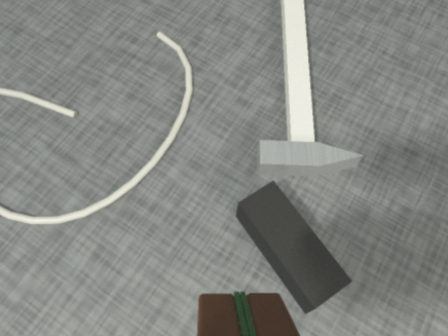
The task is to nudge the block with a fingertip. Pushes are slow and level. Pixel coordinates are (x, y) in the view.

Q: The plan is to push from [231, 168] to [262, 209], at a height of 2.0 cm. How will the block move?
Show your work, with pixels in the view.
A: In the view, it goes mostly down.
The center of mass is at [289, 246].
The push's line passes through the center of mass.
Pushing down, through the center of mass, slides it with almost no turn.
Answer: It slides along with almost no turn.
